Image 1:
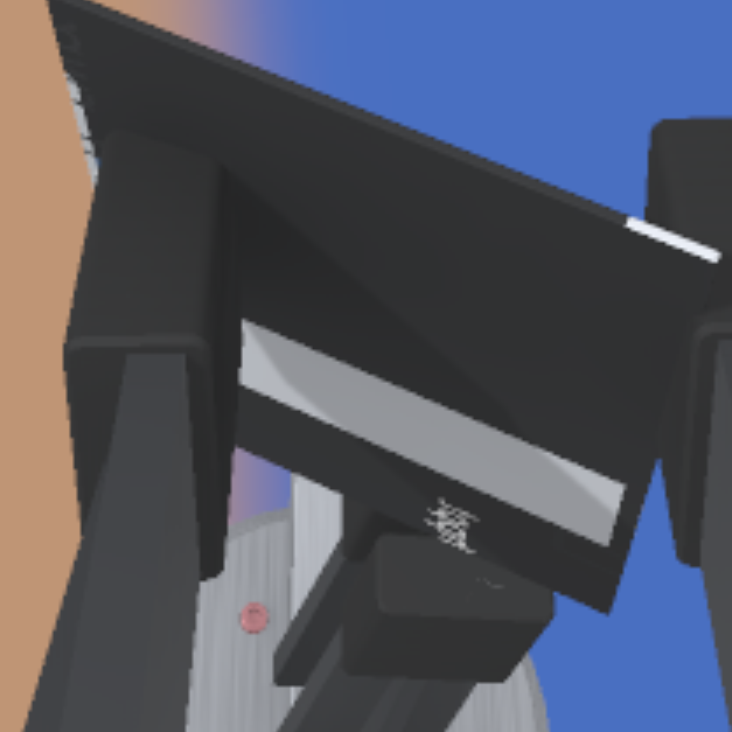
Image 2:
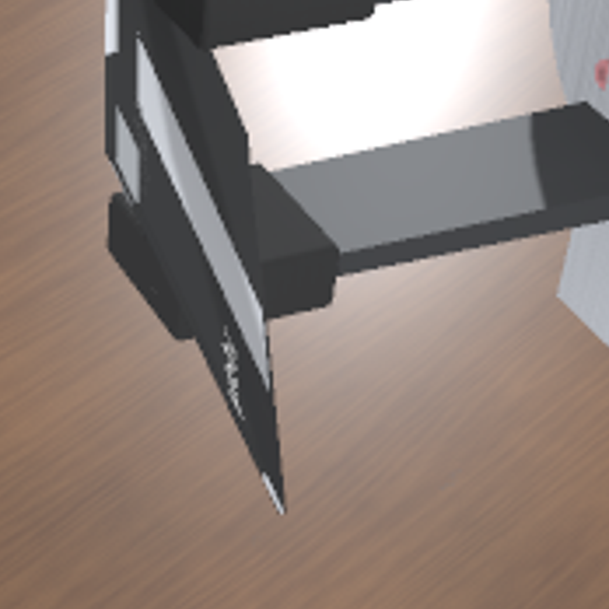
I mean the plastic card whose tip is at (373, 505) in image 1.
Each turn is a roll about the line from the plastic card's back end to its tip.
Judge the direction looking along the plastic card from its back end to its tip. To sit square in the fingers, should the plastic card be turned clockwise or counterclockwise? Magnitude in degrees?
Counterclockwise, 25 degrees

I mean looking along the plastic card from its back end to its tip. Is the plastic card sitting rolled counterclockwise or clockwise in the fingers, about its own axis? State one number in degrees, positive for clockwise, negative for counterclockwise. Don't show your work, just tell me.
25

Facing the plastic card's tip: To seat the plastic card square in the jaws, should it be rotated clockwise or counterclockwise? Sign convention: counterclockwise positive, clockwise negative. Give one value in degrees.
-25

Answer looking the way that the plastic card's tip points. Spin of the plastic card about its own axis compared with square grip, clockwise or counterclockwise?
Clockwise
